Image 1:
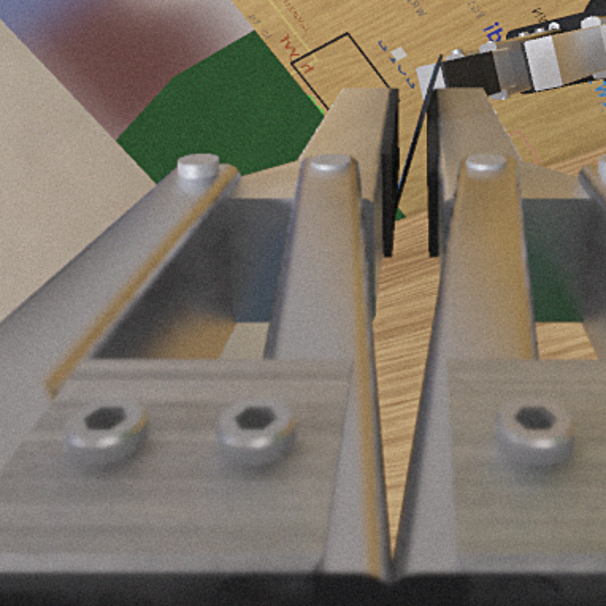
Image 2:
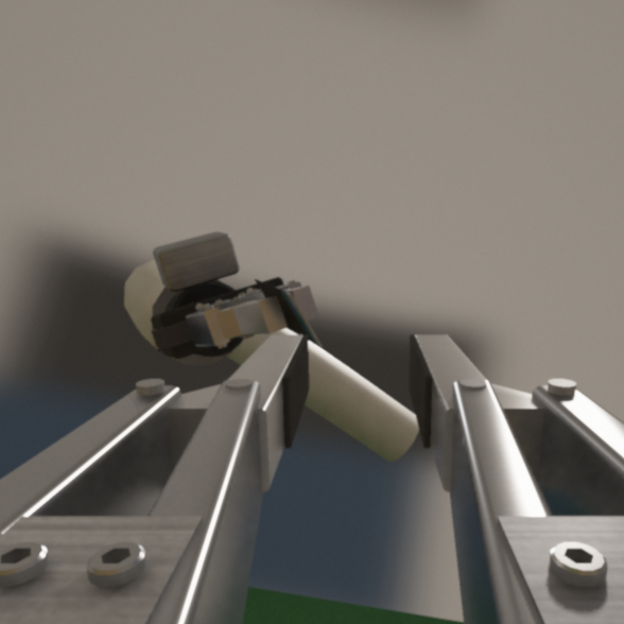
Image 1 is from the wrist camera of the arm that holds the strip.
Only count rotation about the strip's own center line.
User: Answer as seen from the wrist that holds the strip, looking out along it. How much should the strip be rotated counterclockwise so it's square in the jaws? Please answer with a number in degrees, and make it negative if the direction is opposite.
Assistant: +16.7
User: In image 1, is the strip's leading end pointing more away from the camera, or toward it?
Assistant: away
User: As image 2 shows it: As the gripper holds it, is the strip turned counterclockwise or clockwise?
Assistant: counterclockwise
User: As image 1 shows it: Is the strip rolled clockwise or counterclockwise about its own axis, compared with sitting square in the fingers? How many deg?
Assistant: 16.7° clockwise
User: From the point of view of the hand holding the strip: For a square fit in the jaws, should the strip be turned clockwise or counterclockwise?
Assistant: counterclockwise
